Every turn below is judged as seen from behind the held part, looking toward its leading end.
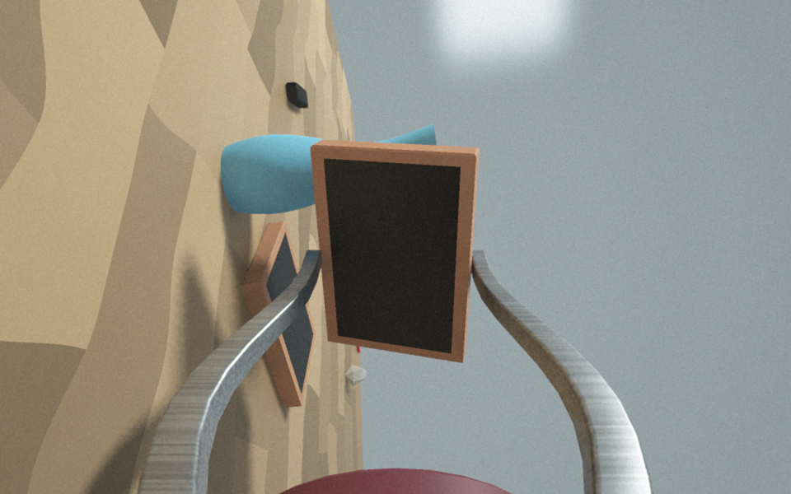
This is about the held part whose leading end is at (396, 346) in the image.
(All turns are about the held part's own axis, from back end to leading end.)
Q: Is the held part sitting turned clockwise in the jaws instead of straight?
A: Yes

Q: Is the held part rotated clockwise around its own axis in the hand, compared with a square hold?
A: Yes

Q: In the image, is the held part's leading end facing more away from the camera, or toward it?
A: Away
